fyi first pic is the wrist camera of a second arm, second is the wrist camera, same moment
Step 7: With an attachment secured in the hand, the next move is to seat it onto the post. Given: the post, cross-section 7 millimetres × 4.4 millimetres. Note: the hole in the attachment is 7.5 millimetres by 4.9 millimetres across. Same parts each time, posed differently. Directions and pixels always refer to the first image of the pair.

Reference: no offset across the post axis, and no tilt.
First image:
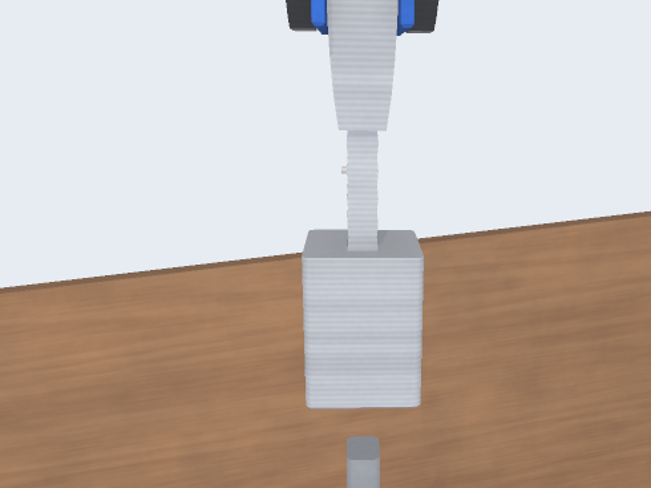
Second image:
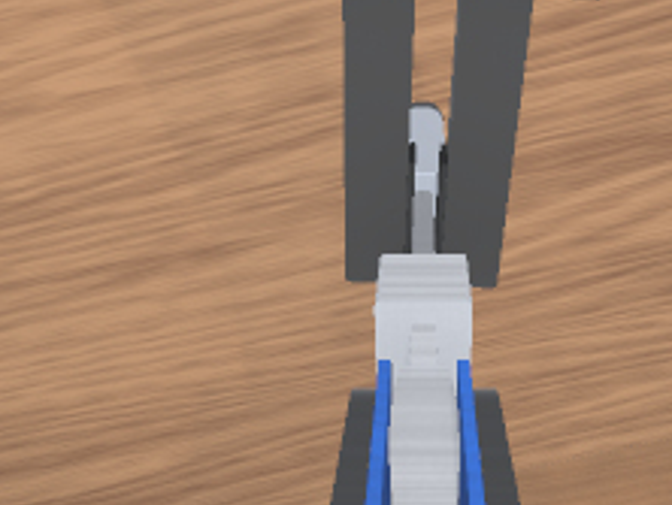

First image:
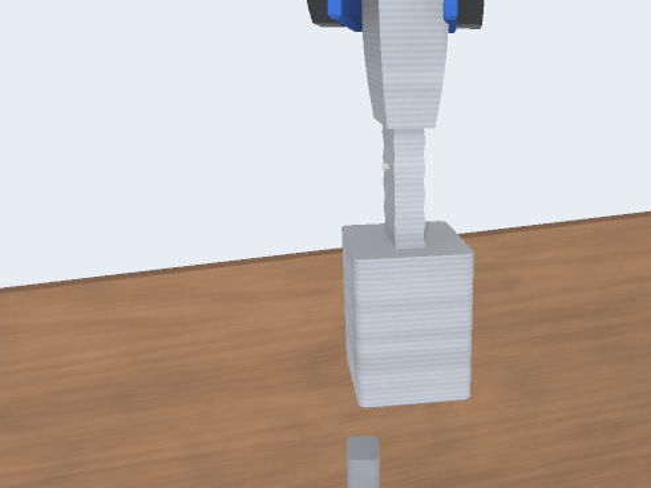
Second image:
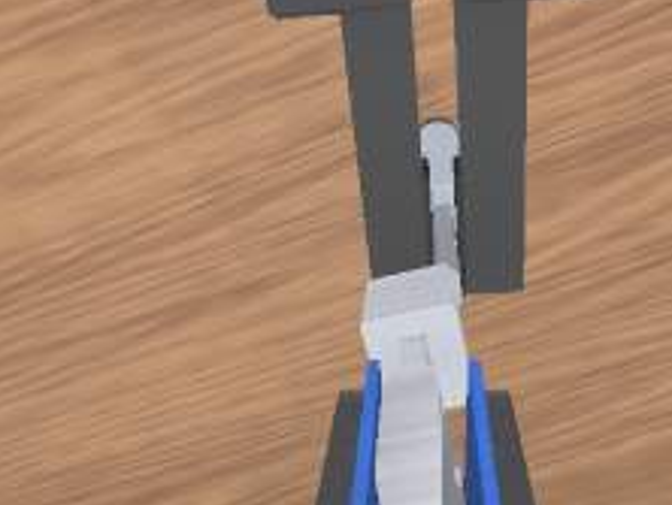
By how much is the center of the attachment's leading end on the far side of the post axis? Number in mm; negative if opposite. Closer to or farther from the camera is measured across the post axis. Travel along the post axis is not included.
+0.5

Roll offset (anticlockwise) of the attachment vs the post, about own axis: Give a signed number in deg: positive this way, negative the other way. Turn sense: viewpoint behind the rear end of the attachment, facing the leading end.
+6

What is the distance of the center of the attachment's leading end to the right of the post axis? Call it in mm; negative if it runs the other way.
+5.5

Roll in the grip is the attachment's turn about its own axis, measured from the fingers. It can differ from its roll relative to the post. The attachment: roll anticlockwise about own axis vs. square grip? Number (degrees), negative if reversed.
+13

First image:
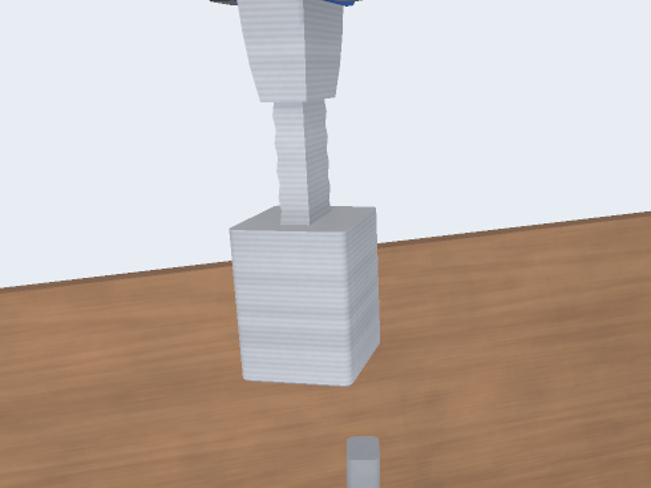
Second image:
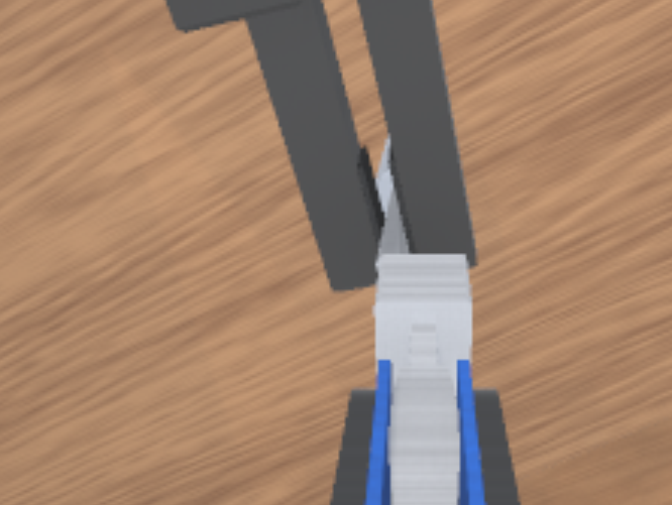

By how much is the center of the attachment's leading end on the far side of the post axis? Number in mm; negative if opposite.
+0.9

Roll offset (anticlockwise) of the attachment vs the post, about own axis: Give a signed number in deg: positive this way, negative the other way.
-15

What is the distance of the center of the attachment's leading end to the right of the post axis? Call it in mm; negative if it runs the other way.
-6.1

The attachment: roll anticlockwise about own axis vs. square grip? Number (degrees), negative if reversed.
0

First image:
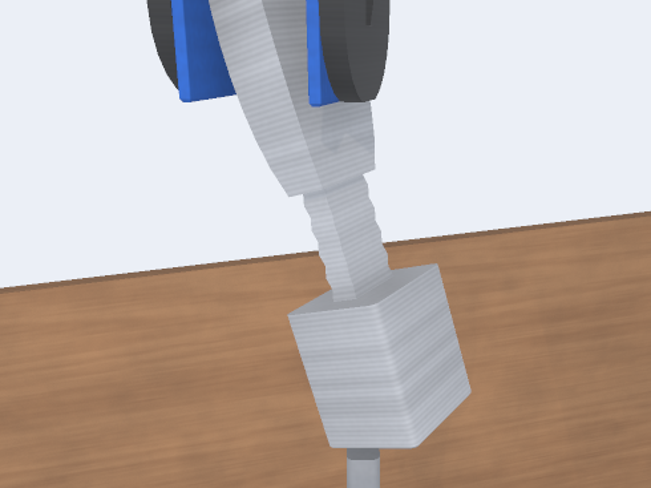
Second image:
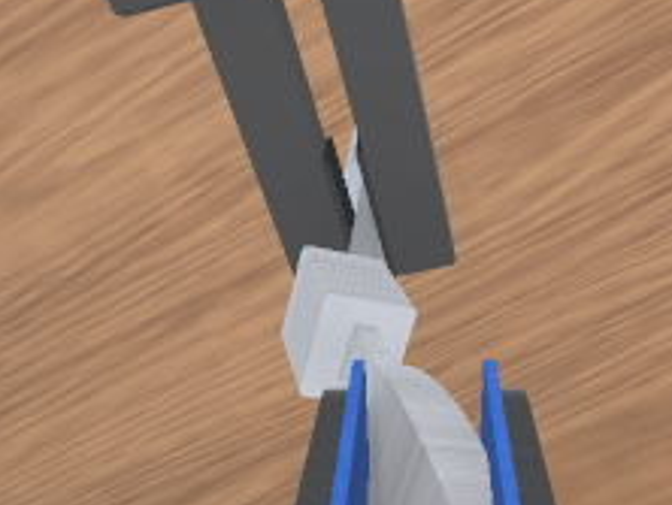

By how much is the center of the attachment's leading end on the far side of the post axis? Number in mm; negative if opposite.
+0.8

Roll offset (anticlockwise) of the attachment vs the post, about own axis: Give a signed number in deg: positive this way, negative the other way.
-34

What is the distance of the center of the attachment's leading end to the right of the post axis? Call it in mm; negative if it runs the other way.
+5.3

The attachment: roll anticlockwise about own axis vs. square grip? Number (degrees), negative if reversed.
-18
